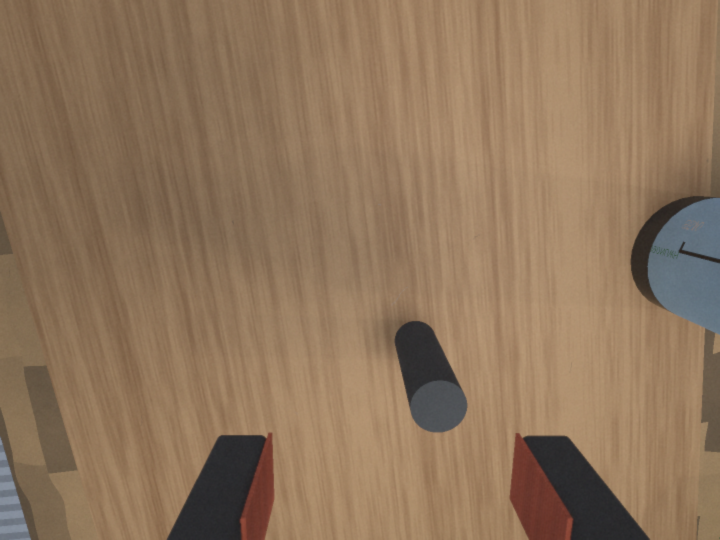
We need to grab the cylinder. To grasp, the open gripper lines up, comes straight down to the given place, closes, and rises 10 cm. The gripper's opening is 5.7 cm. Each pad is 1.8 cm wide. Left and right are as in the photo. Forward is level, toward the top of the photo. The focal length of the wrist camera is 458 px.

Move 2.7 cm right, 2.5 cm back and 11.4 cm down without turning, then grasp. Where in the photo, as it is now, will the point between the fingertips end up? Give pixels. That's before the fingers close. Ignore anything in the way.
[427, 363]

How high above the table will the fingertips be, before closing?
3.1 cm

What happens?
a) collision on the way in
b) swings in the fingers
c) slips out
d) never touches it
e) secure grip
e

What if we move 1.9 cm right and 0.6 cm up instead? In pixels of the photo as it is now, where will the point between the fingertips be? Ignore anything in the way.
[478, 480]

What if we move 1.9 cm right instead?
[471, 465]
